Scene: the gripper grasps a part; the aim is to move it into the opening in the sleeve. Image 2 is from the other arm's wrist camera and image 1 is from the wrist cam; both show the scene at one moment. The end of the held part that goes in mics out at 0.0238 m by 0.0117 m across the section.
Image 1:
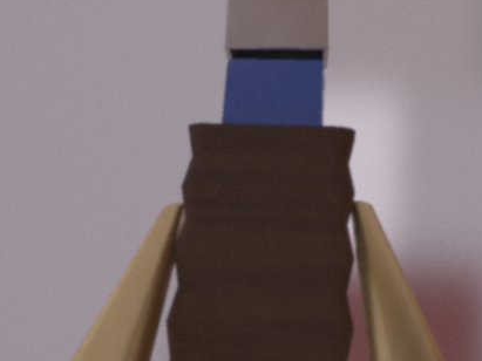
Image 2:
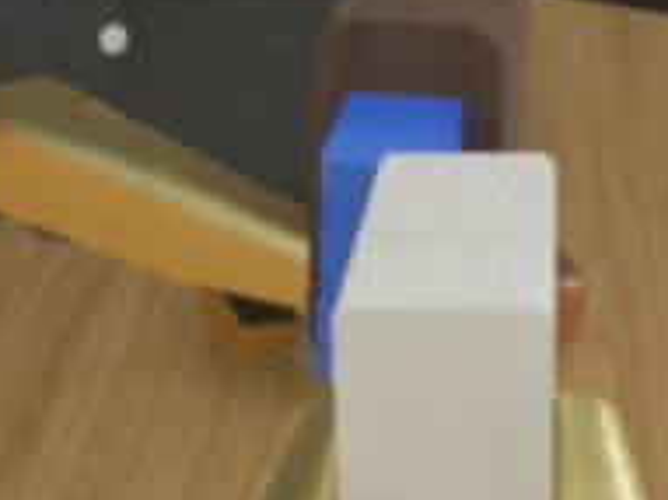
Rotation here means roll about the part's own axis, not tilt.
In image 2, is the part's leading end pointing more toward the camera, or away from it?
toward

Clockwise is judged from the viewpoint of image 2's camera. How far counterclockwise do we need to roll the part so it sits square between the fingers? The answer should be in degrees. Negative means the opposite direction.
4
